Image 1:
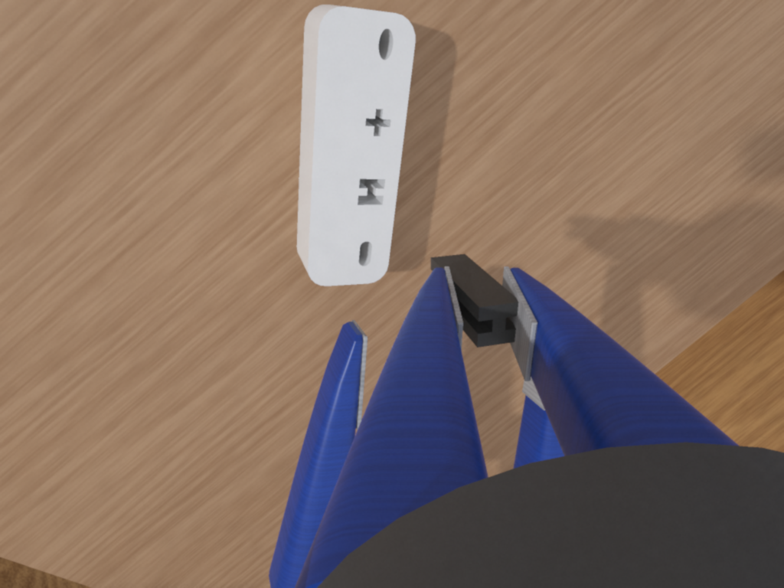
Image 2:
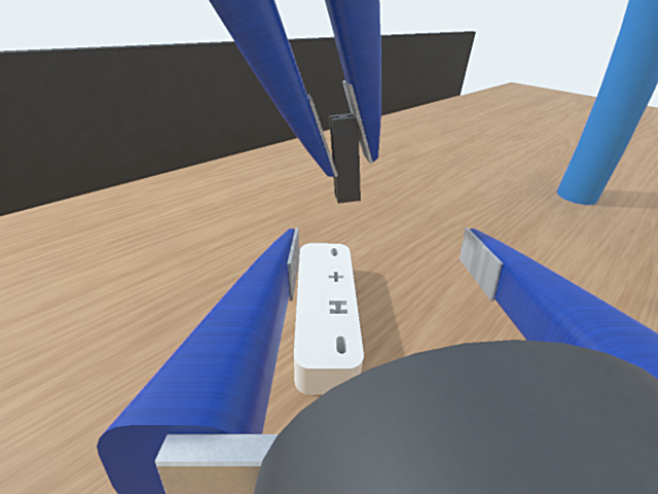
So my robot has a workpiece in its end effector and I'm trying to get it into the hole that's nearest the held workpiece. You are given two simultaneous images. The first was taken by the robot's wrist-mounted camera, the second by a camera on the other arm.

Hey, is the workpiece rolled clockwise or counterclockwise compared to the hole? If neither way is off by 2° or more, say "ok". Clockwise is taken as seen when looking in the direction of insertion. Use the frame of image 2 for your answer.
Counterclockwise
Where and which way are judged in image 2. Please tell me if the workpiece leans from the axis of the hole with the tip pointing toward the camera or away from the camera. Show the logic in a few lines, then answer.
If it were straight, the workpiece would be seen about 62° from end-on
It's seen about 68° from end-on
Its back end leans 68 - 62 = 6° away from the camera, so its tip points toward the camera
So: Toward
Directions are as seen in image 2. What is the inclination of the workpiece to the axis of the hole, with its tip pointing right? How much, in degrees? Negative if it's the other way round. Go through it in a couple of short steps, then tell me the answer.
Tip at (347, 198)
30 mm back along its center line: (344, 141)
If it were straight, that would be at (351, 142)
The difference has a component of 7.5 px left
At about 2.04 px/mm, that's 7.5 / 2.04 = 3.7 mm
Its back end leans asin(3.7 / 30) = 7° that way, so its tip points right
So: 7
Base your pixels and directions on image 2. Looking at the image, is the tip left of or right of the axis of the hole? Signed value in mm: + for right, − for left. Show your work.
Tip at (347, 198), hole at (338, 307)
Gap along the axis ≈ 84.0 mm
Pushed straight in, it lands at (338, 308)
Its miss has a component of 0.1 px right
Scale that way ≈ 1.47 px/mm
Offset = 0.1 / 1.47 = 0.1 mm
So: 0.1
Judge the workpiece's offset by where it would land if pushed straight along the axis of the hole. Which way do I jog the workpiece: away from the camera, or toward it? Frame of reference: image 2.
away
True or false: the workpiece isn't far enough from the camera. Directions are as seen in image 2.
True
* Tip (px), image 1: (447, 272)
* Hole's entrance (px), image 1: (371, 192)
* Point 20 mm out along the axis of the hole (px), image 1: (385, 206)
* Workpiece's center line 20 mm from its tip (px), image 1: (469, 294)
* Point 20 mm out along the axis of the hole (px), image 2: (340, 285)
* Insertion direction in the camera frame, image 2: [-0.04, 0.81, 0.59]
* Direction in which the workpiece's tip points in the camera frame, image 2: [0.07, 0.86, 0.50]
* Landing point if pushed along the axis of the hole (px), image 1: (371, 194)
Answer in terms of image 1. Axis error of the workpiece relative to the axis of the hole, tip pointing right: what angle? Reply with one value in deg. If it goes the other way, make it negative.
6
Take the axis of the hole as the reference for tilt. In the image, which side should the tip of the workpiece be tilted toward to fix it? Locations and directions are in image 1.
Left
